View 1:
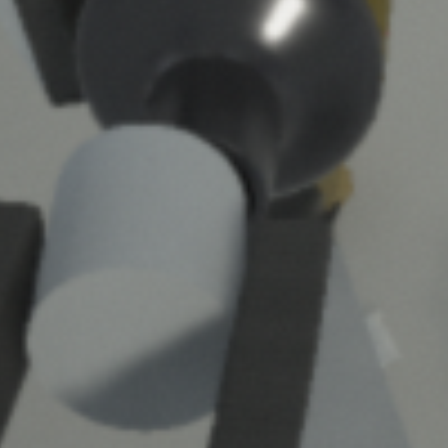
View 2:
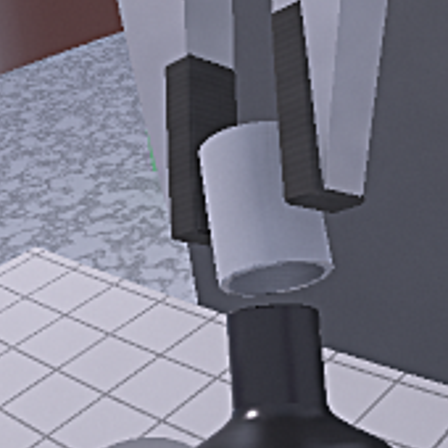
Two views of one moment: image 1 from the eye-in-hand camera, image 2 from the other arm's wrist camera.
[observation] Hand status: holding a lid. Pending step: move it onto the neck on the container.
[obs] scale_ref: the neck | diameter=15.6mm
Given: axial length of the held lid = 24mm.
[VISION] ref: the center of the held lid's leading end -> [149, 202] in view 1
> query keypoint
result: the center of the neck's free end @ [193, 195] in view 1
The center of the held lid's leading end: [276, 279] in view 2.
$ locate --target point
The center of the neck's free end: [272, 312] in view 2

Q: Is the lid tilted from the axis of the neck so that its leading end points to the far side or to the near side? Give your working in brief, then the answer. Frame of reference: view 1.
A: If it were straight, the lid would be seen about 38° from end-on
It's seen about 34° from end-on
Its back end leans 38 - 34 = 4° to the near side, so its leading end points to the far side
So: far side
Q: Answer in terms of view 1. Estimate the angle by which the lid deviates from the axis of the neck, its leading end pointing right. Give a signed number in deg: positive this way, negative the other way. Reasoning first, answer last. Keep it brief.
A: Leading end at [149, 202]
20 mm back along its center line: [138, 325]
If it were straight, that would be at [111, 329]
The difference has a component of 25.1 px right
At about 11.26 px/mm, that's 25.1 / 11.26 = 2.2 mm
Its back end leans asin(2.2 / 20) = 6° that way, so its leading end points left
So: -6
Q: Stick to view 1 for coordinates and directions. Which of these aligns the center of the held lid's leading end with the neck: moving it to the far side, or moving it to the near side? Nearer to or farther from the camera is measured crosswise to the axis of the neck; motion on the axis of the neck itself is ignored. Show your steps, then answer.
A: View 1: leading end at [149, 202], neck at [193, 195]
View 2: leading end at [276, 279], neck at [272, 312]
Let g be the gap along the axis, d the offset away from view 1's camera, and s the offset to the right in view 1
s ≈ -4.1 mm
In view 1 it looks 2.0 mm out along the axis: 0.6 g + 0.8 d + 0.02 s = 2.0
In view 2 it looks 5.5 mm out along the axis: 0.99 g - 0.08 d - 0.15 s = 5.5
Solving: g = 4.9 mm, d = -1.0 mm
So: far side
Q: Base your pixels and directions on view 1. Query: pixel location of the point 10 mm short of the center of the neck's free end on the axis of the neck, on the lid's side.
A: [178, 253]
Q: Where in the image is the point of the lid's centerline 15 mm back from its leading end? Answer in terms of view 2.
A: [261, 194]
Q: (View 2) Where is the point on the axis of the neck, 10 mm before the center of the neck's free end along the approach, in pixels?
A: [268, 254]
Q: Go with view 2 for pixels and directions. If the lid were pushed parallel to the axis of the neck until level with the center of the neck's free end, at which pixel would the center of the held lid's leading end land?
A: [278, 308]
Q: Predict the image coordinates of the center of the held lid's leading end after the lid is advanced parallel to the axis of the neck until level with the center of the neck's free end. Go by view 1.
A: [157, 175]
